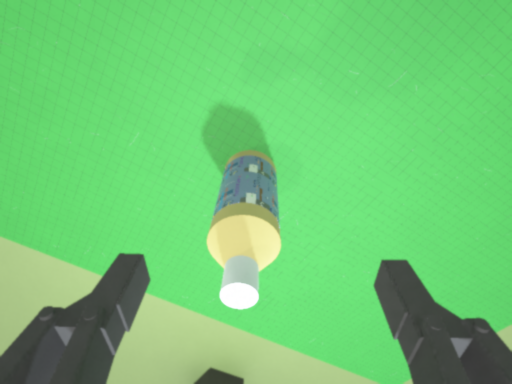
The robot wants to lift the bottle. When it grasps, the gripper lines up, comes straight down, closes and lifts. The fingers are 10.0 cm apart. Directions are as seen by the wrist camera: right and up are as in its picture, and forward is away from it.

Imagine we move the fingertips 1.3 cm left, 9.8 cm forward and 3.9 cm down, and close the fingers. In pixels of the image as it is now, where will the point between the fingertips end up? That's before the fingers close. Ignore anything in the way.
(241, 288)

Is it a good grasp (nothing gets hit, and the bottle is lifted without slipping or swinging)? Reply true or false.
true

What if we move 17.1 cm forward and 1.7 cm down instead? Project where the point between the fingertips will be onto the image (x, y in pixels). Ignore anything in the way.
(258, 242)

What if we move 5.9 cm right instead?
(395, 269)
